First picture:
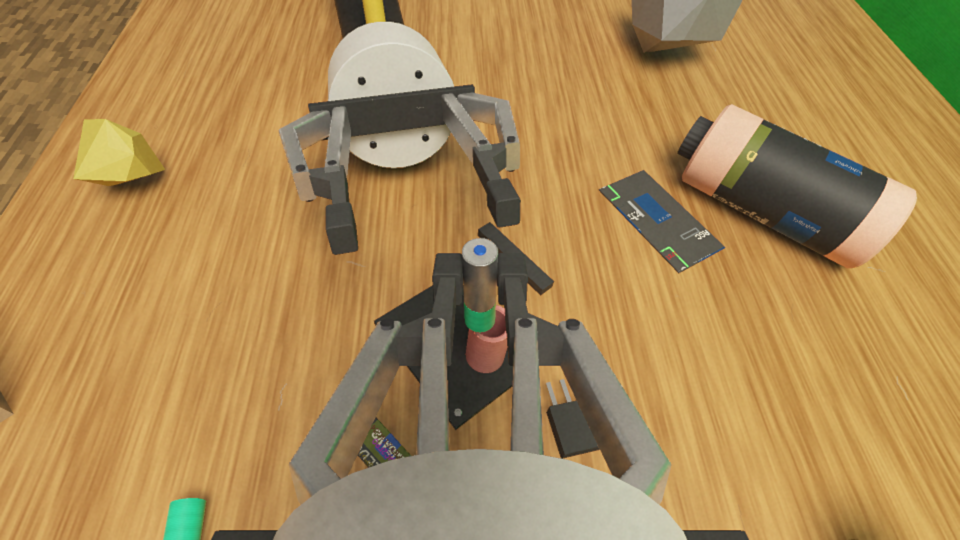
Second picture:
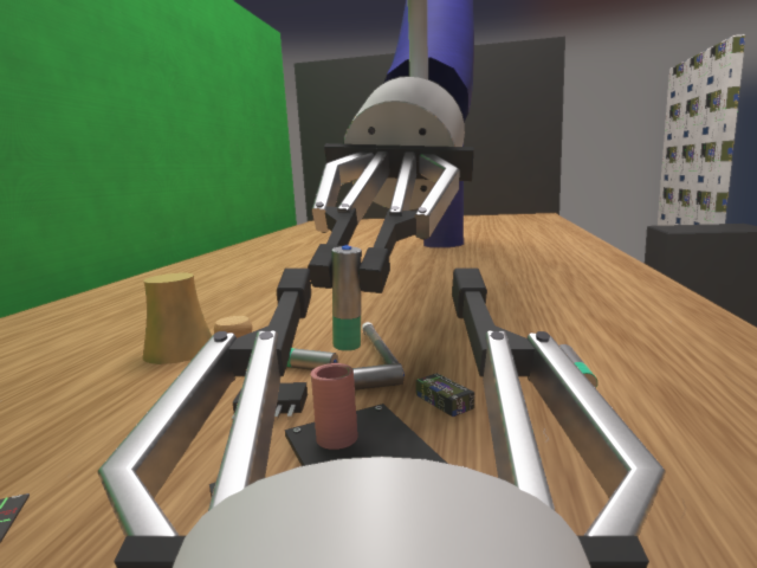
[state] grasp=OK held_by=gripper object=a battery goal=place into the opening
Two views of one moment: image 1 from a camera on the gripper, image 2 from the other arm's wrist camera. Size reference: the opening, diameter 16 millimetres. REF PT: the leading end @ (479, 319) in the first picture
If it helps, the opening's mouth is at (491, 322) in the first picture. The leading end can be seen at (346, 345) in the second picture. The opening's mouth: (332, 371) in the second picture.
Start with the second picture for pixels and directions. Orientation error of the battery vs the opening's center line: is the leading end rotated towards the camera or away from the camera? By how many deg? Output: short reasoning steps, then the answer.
If it were straight, the battery would be seen about 70° from end-on
It's seen about 66° from end-on
Its rear end leans 70 - 66 = 4° towards the camera, so its leading end points away from the camera
Answer: 4 deg away
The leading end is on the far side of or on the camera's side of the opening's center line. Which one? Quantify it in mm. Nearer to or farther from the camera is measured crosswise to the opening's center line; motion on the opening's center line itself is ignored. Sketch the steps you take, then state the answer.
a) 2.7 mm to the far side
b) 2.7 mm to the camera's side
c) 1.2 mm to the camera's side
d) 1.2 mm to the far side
The second picture: leading end at (346, 345), opening at (332, 371)
The first picture: leading end at (479, 319), opening at (491, 322)
Let g be the gap along the axis, d the offset away from the second picture's camera, and s the offset to the right in the second picture
s ≈ 8.4 mm
In the second picture it looks 12.0 mm out along the axis: 0.92 g + 0.39 d - 0.01 s = 12.0
In the first picture it looks 0.1 mm out along the axis: 0.49 g - 0.74 d - 0.45 s = 0.1
Solving: g = 12.0 mm, d = 2.7 mm
Answer: a
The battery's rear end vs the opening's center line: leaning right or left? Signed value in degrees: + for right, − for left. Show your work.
Leading end at (346, 345)
50 mm back along its center line: (346, 249)
If it were straight, that would be at (340, 248)
The difference has a component of 6.4 px right
At about 2.08 px/mm, that's 6.4 / 2.08 = 3.1 mm
Its rear end leans asin(3.1 / 50) = 4° that way, so its leading end points left
Answer: 4
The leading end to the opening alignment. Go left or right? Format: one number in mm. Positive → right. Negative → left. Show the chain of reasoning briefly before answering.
Leading end at (346, 345), opening at (332, 371)
Gap along the axis ≈ 12.0 mm
Pushed straight in, it lands at (348, 367)
Its miss has a component of 16.5 px right
Scale that way ≈ 1.97 px/mm
Offset = 16.5 / 1.97 = 8.4 mm
Answer: -8.4
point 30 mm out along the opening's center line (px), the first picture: (498, 289)
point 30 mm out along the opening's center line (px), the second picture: (327, 314)
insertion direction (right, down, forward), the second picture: [0.05, 0.97, 0.22]
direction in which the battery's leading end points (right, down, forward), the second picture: [-0.02, 0.96, 0.29]
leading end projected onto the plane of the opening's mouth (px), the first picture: (477, 331)
